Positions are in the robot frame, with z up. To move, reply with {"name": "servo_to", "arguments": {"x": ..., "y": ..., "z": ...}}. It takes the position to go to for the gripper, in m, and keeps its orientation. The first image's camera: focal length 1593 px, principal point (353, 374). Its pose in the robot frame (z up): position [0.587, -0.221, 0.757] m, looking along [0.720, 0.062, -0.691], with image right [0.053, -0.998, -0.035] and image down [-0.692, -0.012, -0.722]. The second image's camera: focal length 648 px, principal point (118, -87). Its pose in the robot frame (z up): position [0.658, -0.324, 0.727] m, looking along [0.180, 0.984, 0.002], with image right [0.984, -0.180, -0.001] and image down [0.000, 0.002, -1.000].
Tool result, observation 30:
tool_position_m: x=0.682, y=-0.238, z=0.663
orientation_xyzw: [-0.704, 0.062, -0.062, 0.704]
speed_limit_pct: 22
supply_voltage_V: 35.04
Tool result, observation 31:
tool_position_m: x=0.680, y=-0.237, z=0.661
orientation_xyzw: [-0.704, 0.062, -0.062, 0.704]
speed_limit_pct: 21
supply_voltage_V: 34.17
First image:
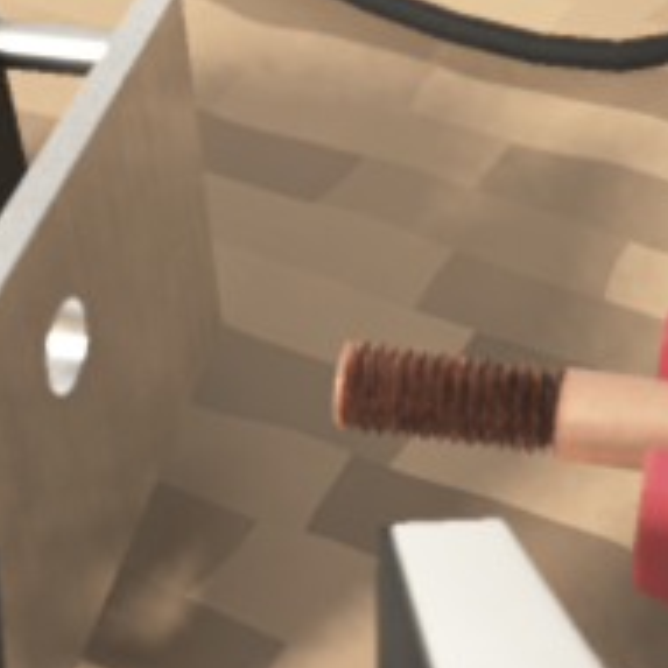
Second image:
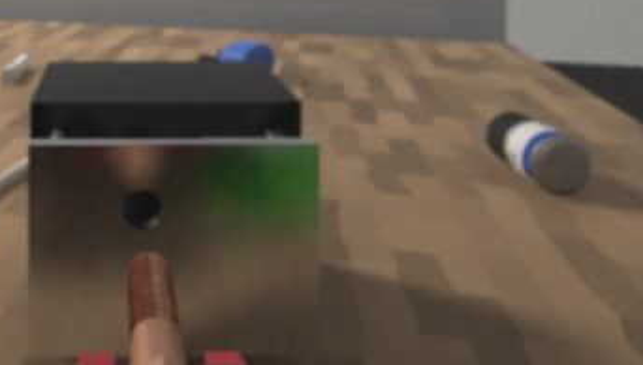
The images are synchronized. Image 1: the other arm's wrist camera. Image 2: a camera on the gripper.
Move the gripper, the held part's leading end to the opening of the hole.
{"name": "servo_to", "arguments": {"x": 0.684, "y": -0.212, "z": 0.661}}
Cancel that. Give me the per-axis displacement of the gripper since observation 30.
x=-0.002, y=0.001, z=-0.002
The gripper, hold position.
{"name": "servo_to", "arguments": {"x": 0.680, "y": -0.237, "z": 0.661}}
